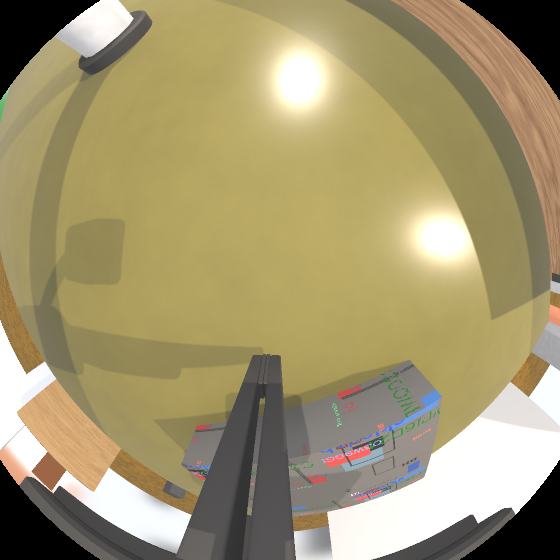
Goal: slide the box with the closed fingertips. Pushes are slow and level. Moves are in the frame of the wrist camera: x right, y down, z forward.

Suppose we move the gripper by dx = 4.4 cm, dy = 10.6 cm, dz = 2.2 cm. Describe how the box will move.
It slides along with almost no turn.

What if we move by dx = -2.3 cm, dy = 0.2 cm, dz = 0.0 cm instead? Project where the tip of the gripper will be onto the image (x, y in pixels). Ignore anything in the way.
(228, 363)

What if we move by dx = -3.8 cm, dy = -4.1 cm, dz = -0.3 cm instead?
(198, 290)
